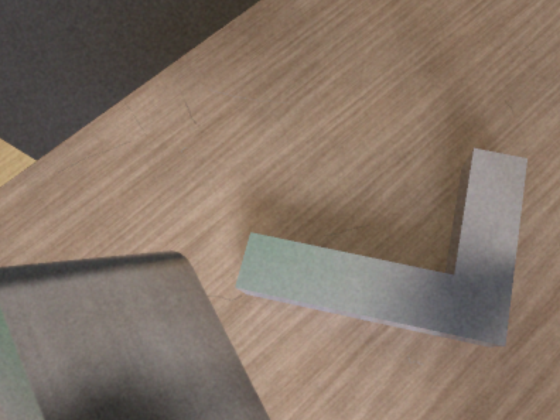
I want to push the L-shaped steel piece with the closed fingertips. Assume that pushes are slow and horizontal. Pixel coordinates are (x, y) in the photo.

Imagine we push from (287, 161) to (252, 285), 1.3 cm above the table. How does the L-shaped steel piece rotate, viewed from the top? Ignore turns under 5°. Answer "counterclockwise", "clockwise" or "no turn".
counterclockwise
